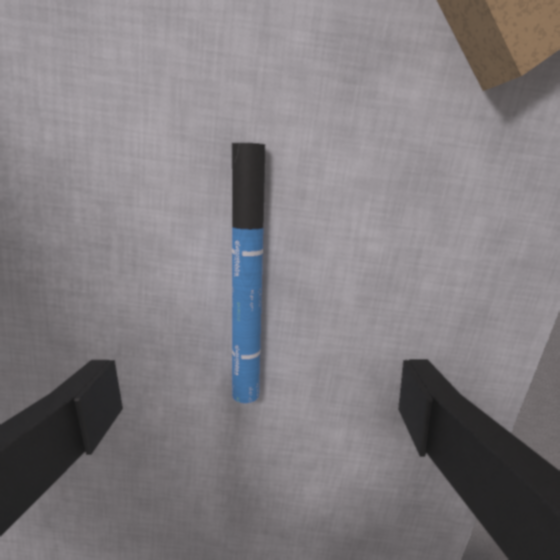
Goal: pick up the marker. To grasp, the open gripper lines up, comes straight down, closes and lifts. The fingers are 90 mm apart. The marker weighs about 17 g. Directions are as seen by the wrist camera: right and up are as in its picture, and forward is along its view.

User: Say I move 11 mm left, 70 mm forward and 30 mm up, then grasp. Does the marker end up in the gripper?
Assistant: No.

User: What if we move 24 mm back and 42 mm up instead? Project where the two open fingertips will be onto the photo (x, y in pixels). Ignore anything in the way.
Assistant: (77, 249) and (432, 246)
